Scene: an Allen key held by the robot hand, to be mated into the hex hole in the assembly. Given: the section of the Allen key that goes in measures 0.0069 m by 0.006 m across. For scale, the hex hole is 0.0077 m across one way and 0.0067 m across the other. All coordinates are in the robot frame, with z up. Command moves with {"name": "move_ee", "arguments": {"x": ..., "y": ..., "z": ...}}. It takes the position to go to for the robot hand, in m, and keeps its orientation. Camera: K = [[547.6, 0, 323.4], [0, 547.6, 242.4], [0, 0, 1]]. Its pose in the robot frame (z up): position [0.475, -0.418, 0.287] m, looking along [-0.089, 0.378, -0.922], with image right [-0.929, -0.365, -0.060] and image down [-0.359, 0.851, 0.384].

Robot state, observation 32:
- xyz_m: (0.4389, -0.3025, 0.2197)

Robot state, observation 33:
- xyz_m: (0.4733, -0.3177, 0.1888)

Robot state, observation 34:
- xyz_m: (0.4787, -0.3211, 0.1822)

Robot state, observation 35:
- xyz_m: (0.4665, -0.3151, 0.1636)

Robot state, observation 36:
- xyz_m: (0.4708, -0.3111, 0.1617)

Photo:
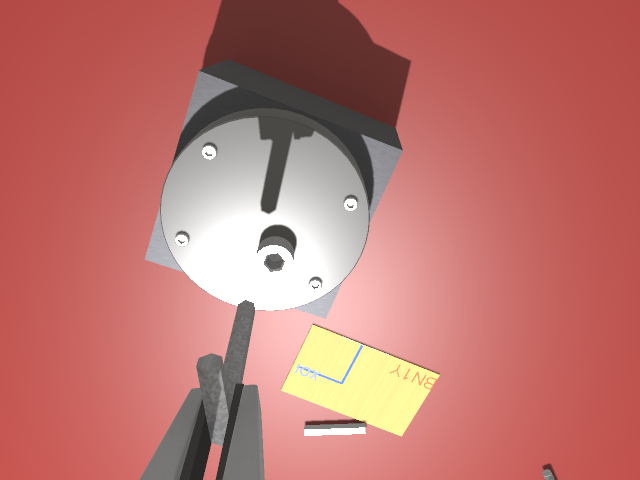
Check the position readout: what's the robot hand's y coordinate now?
-0.3111
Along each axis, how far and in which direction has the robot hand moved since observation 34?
(-0.0079, 0.0100, -0.0205)
